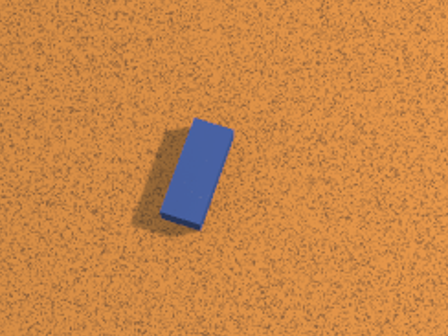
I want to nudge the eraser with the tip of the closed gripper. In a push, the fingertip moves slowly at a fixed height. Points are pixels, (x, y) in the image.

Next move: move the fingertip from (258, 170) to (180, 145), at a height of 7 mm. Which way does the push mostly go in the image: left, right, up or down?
left

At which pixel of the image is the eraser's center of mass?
(197, 174)

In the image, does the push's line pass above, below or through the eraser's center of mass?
Above it

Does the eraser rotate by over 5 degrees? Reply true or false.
true
